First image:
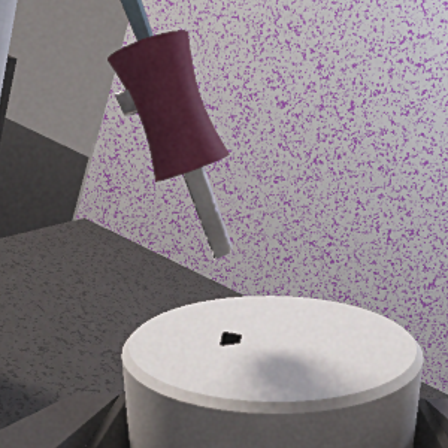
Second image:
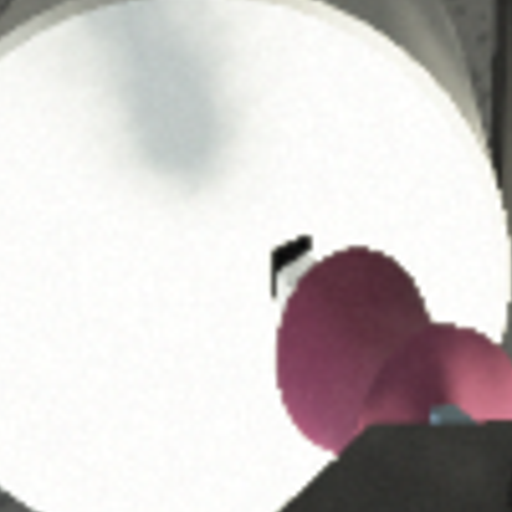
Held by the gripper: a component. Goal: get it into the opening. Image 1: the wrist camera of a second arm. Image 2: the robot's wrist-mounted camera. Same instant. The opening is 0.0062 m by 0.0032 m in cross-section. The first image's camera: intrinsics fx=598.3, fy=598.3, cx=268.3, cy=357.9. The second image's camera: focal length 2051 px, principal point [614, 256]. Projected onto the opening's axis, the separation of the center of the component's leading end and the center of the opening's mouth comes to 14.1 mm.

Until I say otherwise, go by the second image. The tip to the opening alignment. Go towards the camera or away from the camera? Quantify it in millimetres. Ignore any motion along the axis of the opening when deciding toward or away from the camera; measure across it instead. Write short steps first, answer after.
The second image: tip at [294, 293], opening at [291, 273]
The first image: tip at [223, 252], opening at [231, 338]
Let g be the gap along the axis, d the offset away from the second image's camera, and s the offset to the right in the second image
s ≈ 0.3 mm
In the second image it looks 1.3 mm out along the axis: 0.33 g + 0.95 d = 1.3
In the first image it looks 11.9 mm out along the axis: 0.93 g + 0.36 d + 0.05 s = 11.9
Solving: g = 14.2 mm, d = -3.5 mm
Final answer: 3.5 mm away

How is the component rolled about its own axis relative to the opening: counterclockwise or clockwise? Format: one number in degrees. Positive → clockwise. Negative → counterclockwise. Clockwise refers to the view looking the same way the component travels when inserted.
-3

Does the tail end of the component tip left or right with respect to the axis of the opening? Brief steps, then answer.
Tip at [294, 293]
20 mm back along its center line: [400, 398]
If it were straight, that would be at [288, 408]
The difference has a component of 112.2 px right
At about 17.22 px/mm, that's 112.2 / 17.22 = 6.5 mm
Its tail end leans asin(6.5 / 20) = 19° that way, so its tip points left
Final answer: Right
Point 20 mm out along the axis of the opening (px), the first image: [229, 205]
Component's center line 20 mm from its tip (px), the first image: [169, 103]
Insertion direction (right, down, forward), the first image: [-0.01, 0.92, 0.39]
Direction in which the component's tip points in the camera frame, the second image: [-0.44, -0.29, 0.85]
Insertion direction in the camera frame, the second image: [-0.13, -0.32, 0.94]
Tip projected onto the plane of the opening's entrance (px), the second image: [298, 229]
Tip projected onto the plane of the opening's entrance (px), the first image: [225, 347]
